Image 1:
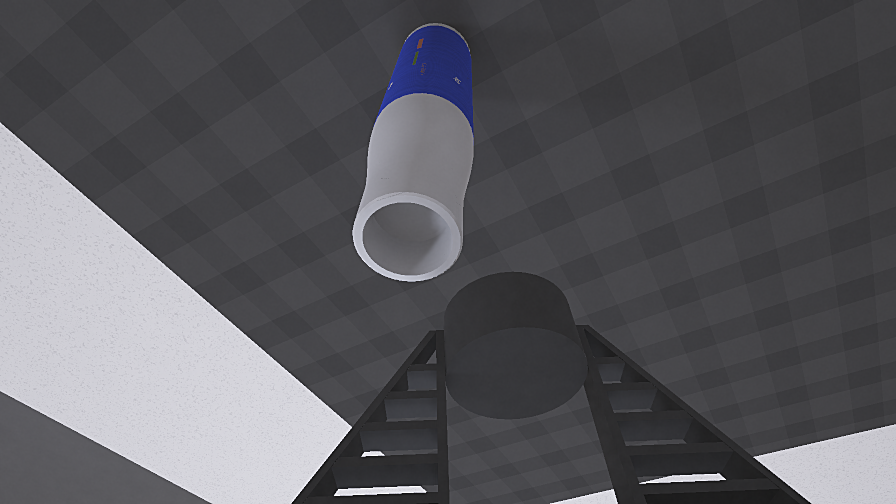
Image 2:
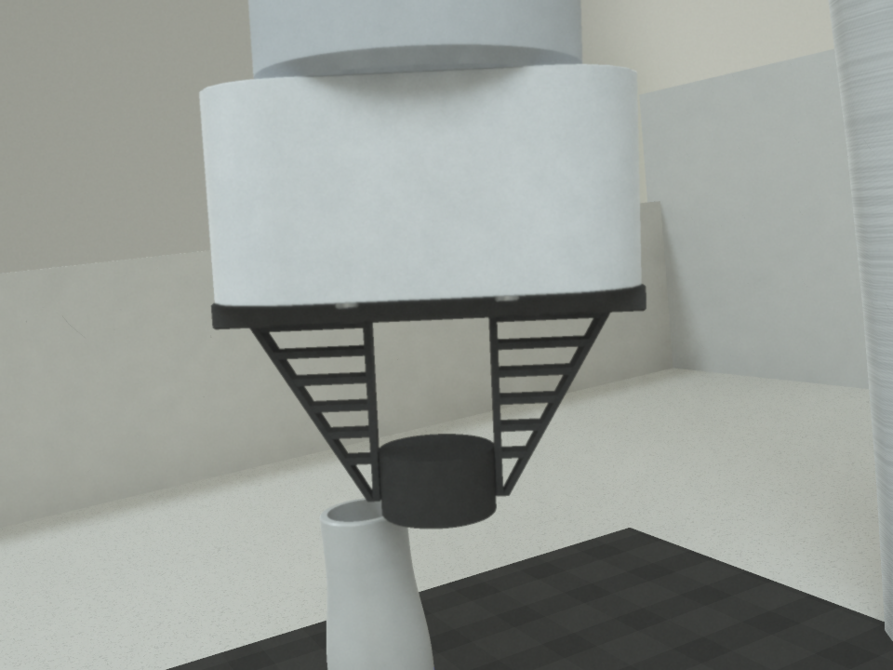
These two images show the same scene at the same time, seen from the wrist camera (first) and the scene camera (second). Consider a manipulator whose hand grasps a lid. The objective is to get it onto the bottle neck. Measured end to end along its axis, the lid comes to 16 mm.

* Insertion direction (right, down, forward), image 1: [0.03, -0.61, 0.79]

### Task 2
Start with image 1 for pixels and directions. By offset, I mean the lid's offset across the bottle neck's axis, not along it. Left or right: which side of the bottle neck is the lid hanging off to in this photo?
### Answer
right
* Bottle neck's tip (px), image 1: (407, 241)
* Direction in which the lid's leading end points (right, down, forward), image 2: [0.04, 0.99, 0.12]
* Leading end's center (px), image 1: (506, 319)
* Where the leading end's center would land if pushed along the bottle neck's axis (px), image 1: (505, 307)
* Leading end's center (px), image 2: (439, 510)
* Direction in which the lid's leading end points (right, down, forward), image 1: [-0.03, -0.60, 0.80]
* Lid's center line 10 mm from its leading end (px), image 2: (437, 470)

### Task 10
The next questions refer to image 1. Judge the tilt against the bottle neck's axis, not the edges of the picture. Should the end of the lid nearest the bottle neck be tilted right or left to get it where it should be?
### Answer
right

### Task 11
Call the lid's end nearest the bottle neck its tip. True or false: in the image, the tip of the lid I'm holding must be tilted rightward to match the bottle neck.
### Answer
True

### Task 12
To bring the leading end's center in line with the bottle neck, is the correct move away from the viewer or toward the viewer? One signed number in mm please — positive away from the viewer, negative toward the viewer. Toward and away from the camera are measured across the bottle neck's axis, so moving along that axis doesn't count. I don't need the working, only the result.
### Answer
-18.2

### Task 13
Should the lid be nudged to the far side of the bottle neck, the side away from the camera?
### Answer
No
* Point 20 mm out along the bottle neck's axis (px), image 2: (353, 435)
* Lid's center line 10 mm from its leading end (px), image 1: (512, 354)
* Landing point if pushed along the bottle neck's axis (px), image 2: (440, 525)
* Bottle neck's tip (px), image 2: (362, 510)
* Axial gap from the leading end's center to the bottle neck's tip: 3.6 mm
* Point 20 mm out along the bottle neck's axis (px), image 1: (396, 310)
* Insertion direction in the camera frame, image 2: [0.10, 0.99, 0.12]

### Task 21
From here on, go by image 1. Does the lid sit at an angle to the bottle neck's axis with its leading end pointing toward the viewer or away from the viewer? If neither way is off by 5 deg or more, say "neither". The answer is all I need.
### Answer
neither

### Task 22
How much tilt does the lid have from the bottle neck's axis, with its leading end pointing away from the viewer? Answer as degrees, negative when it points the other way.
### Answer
0

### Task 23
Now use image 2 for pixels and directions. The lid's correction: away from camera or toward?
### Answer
Away from the camera.

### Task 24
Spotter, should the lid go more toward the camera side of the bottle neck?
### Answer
No
